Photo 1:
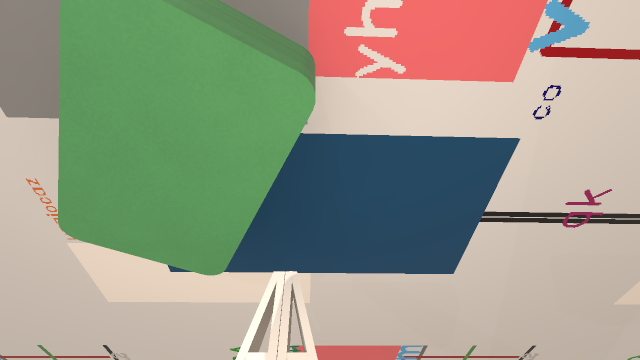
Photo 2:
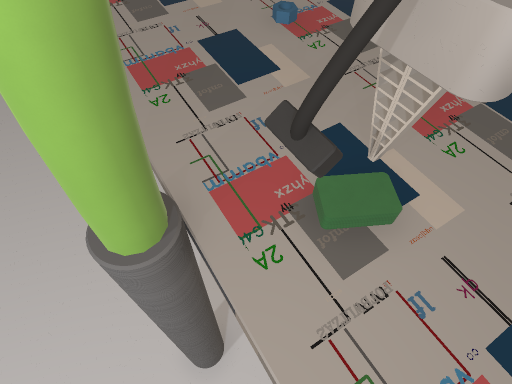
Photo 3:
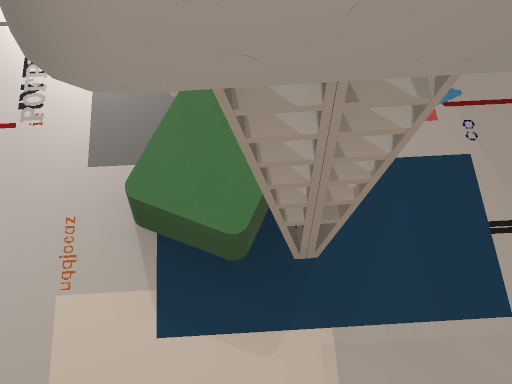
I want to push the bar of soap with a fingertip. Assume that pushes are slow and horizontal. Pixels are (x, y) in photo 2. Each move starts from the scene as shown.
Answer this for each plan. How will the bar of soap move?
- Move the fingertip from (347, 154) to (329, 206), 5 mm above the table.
It slides, and turns counterclockwise by about 40° (seen from above).
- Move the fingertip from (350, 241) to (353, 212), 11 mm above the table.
It slides along with almost no turn.
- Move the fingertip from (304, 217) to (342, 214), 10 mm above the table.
It slides, and turns counterclockwise by about 20° (seen from above).
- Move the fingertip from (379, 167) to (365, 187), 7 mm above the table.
It slides, and turns clockwise by about 15° (seen from above).
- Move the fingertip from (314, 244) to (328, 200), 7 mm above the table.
It slides, and turns clockwise by about 25° (seen from above).
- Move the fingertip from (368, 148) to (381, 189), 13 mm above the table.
It slides, and turns clockwise by about 20° (seen from above).
